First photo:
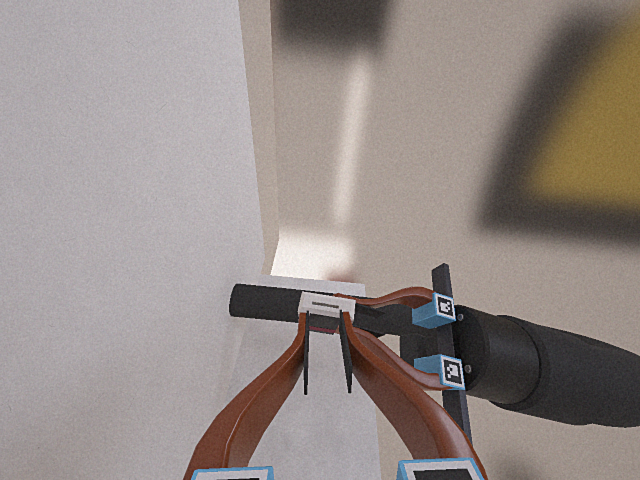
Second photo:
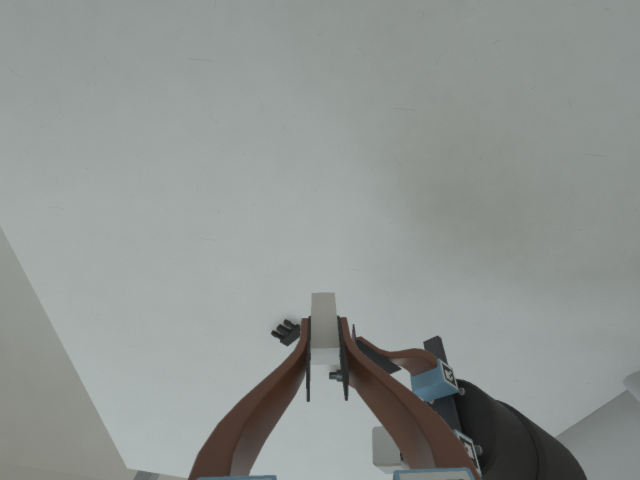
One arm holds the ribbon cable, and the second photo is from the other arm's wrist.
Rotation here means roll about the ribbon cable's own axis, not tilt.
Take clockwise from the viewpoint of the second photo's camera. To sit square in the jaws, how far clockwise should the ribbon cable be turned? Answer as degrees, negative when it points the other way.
9
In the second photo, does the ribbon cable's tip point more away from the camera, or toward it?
toward
